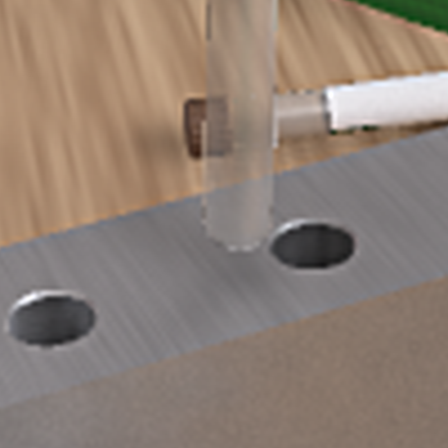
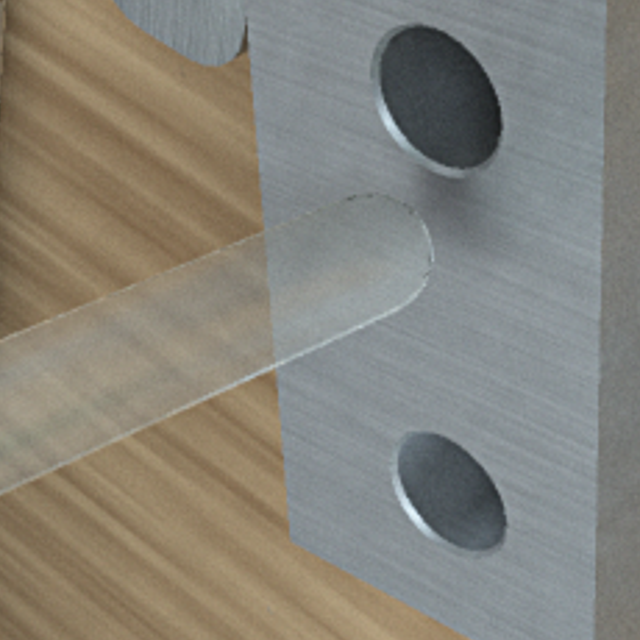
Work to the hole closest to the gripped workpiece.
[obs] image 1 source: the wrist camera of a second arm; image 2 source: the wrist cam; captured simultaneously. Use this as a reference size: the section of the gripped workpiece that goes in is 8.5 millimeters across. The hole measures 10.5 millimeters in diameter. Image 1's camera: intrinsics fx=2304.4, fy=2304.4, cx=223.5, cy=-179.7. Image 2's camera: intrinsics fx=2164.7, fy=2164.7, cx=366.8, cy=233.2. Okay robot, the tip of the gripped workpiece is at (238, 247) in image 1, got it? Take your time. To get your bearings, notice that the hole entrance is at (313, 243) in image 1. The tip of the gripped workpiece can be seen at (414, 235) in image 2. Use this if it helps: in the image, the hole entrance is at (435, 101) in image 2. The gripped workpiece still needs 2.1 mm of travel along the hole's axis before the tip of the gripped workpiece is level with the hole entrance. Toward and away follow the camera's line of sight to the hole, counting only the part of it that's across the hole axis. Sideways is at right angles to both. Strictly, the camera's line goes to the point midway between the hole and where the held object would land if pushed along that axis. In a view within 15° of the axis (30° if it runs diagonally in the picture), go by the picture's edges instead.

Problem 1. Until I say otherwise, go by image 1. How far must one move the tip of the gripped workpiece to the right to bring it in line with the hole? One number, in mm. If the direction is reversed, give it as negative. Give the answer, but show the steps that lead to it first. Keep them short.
Leading end at (238, 247), hole at (313, 243)
Gap along the axis ≈ 2.1 mm
Pushed straight in, it lands at (238, 261)
Its miss has a component of 75.3 px to the left
Scale that way ≈ 8.09 px/mm
Offset = 75.3 / 8.09 = 9.3 mm
Final answer: 9.3
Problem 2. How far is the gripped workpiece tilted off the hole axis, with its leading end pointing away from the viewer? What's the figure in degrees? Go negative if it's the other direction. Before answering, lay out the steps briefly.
If it were straight, the gripped workpiece would be seen about 56° from end-on
It's seen about 65° from end-on
Its back end leans 65 - 56 = 9° away from the viewer, so its leading end points toward the viewer
Final answer: -9
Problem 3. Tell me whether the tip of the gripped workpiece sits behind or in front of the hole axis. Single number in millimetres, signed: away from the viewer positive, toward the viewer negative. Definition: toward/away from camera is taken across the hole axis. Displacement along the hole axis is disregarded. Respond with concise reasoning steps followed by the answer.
Image 1: leading end at (238, 247), hole at (313, 243)
Image 2: leading end at (414, 235), hole at (435, 101)
Let g be the gap along the axis, d the offset away from image 1's camera, and s the offset to the right in image 1
s ≈ -9.3 mm
In image 1 it looks -0.3 mm out along the axis: 0.83 g + 0.55 d + 0.01 s = -0.3
In image 2 it looks 6.9 mm across the axis (down is positive): -0.91 d - 0.4 s = 6.9
Solving: g = 2.1 mm, d = -3.5 mm
Final answer: -3.5
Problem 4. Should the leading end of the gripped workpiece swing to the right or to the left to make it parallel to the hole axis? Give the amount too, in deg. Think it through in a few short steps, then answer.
Leading end at (238, 247)
20 mm back along its center line: (240, 94)
If it were straight, that would be at (231, 105)
The difference has a component of 8.8 px to the right
At about 8.34 px/mm, that's 8.8 / 8.34 = 1.1 mm
Its back end leans asin(1.1 / 20) = 3° that way, so its leading end points to the left
Final answer: 3° right
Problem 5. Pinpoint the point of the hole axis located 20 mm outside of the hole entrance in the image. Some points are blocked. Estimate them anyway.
(309, 103)
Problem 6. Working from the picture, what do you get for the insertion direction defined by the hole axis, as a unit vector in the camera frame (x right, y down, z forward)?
[0.04, 0.92, 0.39]
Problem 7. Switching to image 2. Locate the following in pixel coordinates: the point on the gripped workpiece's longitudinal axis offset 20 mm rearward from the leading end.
(188, 334)
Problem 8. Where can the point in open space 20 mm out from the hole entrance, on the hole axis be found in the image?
(232, 235)
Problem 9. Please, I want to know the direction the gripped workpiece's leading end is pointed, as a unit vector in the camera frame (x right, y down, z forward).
[0.73, -0.31, 0.61]
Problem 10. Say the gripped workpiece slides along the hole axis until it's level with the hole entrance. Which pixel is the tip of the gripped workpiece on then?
(432, 222)
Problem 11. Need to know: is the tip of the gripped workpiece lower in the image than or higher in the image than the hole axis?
Lower
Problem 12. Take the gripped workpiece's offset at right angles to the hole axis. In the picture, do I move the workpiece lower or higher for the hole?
Move it higher in the picture.
